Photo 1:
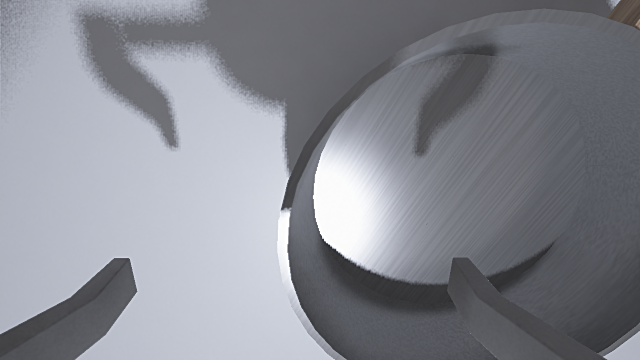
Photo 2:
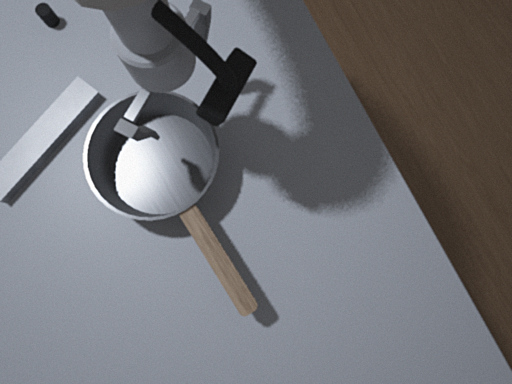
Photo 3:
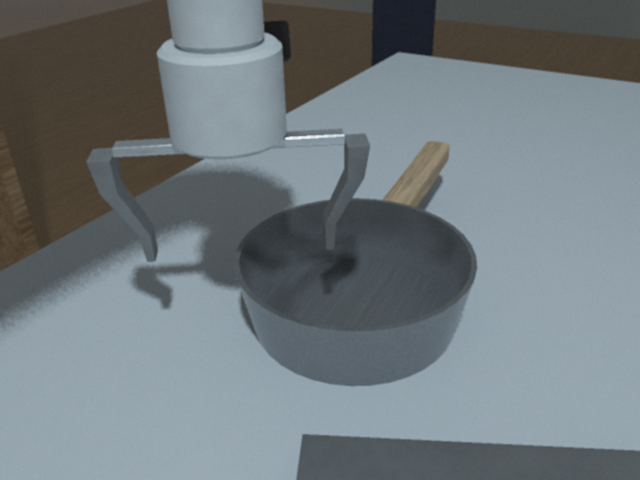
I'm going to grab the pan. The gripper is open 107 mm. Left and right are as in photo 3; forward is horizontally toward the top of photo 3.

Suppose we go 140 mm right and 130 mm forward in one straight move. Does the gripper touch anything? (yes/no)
no
